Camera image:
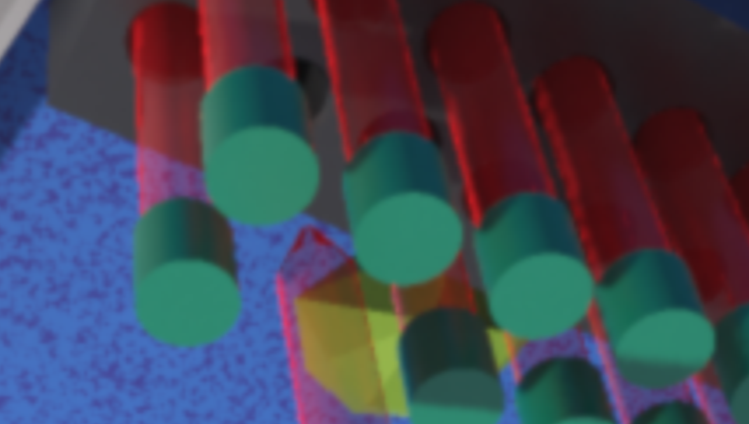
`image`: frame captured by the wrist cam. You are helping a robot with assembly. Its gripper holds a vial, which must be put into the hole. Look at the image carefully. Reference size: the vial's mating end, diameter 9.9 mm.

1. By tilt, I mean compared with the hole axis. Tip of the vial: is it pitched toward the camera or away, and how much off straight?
Toward, 2°
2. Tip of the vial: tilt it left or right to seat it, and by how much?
Right by 2°
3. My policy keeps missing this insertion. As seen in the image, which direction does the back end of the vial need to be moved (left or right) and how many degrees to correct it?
Left, 2 degrees
